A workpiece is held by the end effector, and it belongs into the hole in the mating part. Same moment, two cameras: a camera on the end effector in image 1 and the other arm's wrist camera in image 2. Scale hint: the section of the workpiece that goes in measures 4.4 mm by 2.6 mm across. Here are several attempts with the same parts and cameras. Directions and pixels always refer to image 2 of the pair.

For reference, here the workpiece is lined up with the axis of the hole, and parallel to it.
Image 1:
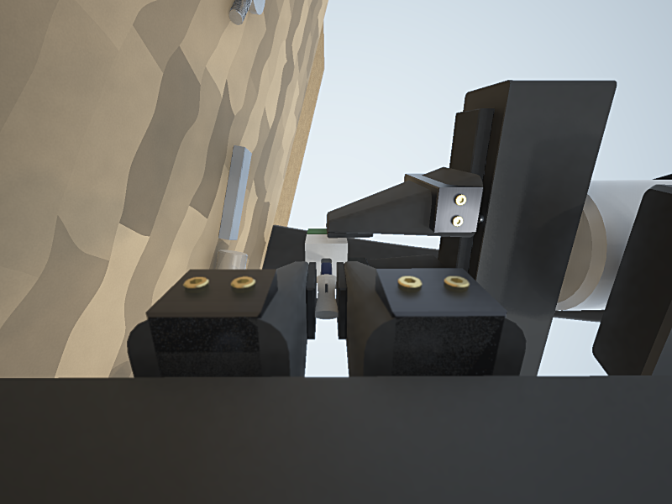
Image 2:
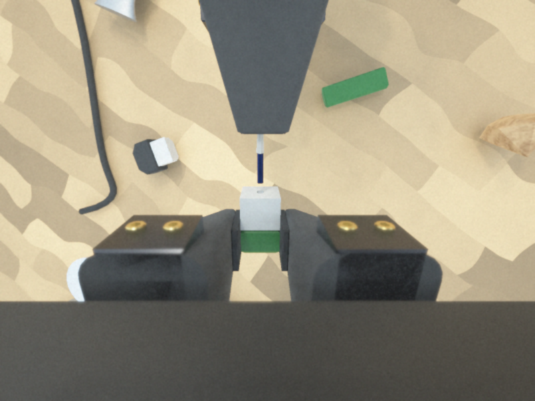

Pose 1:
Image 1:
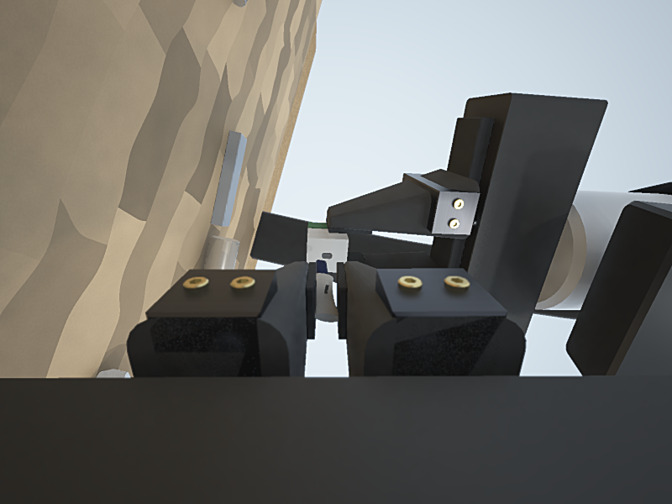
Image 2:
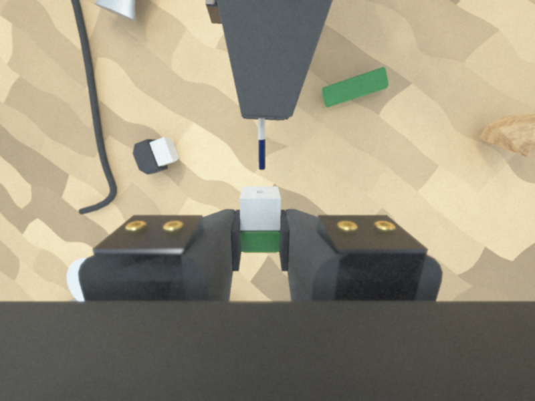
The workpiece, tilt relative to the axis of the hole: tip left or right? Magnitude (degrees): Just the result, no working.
right, 0.7°
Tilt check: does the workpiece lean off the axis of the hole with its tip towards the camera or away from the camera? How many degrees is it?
away, 1.8°
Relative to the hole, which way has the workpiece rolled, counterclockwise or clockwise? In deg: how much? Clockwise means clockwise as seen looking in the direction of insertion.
clockwise, 7.5°
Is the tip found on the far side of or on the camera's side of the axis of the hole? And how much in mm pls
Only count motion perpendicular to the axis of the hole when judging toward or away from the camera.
far side, 2.8 mm
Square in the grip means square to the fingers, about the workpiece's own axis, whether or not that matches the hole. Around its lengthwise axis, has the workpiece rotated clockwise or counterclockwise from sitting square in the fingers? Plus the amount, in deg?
clockwise, 11.1°
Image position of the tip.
(262, 168)

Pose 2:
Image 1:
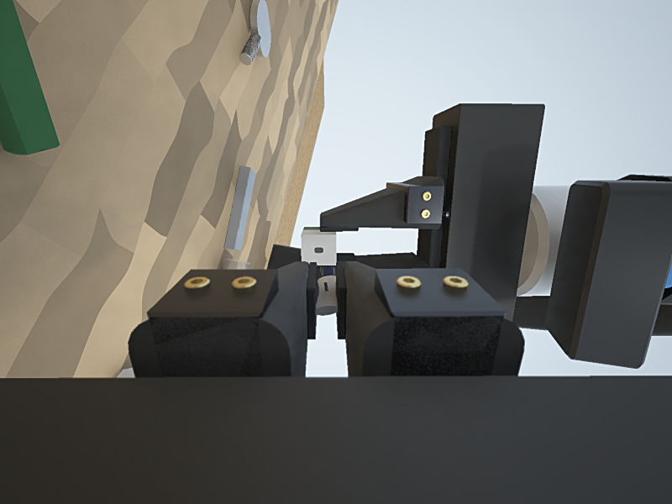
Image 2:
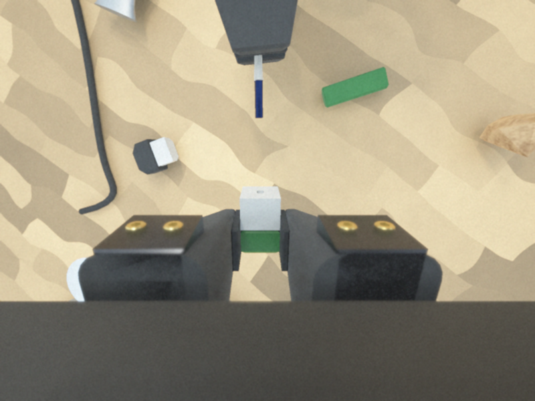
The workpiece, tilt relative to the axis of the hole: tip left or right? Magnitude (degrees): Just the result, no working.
right, 0.8°
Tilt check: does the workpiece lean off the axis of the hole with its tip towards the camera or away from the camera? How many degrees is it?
towards, 1.5°
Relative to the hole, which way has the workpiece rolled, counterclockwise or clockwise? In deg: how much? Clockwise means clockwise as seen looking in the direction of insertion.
counterclockwise, 8.6°
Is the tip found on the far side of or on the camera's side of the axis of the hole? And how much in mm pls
camera's side, 4.6 mm
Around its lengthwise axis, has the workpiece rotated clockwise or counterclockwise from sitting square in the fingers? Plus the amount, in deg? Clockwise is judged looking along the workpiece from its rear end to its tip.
counterclockwise, 8.6°
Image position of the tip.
(259, 118)

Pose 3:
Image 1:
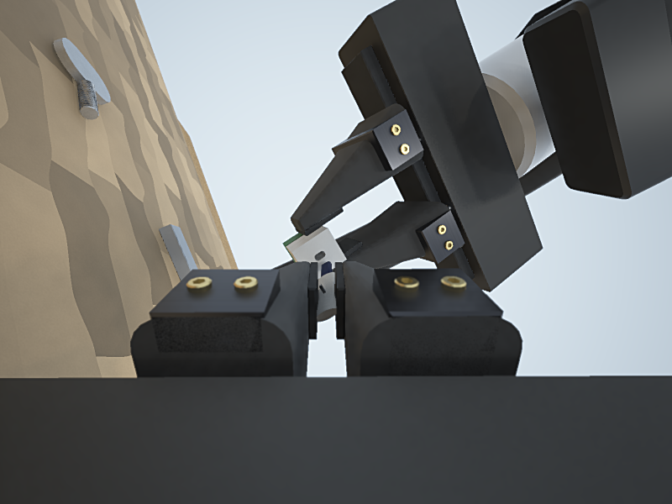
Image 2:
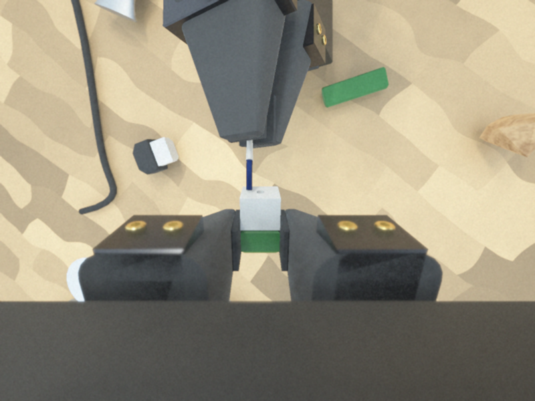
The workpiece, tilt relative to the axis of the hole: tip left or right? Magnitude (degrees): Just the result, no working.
left, 1.0°
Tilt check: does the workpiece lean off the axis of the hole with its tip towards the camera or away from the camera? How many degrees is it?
towards, 19.4°
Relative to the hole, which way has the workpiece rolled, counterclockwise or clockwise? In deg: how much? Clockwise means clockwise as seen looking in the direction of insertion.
counterclockwise, 0.8°
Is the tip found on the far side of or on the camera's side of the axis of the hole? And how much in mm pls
0.0 mm
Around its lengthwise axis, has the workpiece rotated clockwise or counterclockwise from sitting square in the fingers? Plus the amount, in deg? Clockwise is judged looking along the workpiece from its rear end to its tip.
counterclockwise, 30.4°
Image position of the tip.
(249, 190)

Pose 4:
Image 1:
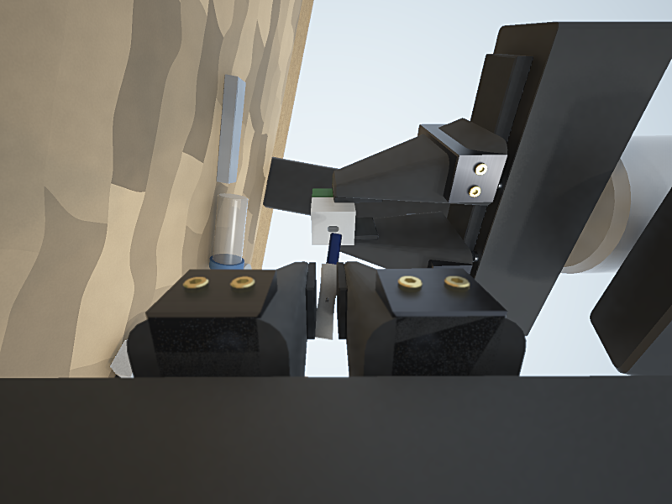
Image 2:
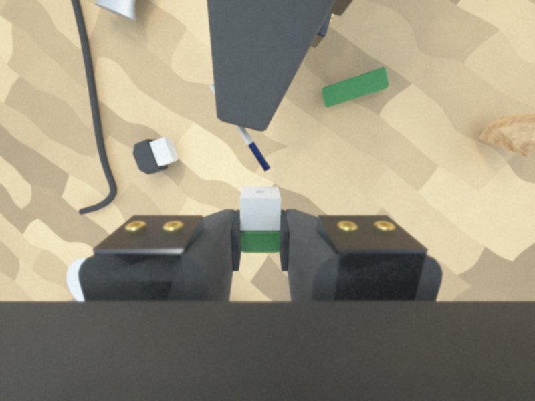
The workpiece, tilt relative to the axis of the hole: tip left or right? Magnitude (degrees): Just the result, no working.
right, 33.1°
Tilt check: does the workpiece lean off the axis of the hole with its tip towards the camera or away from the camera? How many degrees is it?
towards, 9.3°
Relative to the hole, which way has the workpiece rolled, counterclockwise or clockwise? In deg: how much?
clockwise, 7.0°
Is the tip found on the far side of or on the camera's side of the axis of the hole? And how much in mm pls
camera's side, 0.9 mm
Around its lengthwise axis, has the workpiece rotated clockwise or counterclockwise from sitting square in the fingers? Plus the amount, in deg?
clockwise, 4.5°
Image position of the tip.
(267, 169)
